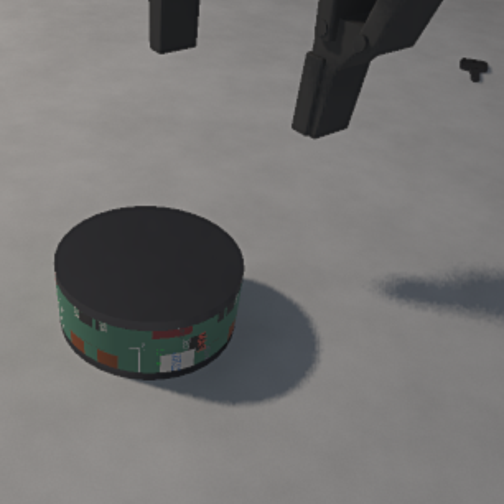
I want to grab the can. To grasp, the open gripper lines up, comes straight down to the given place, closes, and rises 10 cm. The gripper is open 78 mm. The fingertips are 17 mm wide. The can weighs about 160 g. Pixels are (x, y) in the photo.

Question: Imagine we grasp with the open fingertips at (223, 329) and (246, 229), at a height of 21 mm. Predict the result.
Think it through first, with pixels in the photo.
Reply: Way in: a finger hits the can at (204, 303).
Answer: A finger hits the can on the way in.
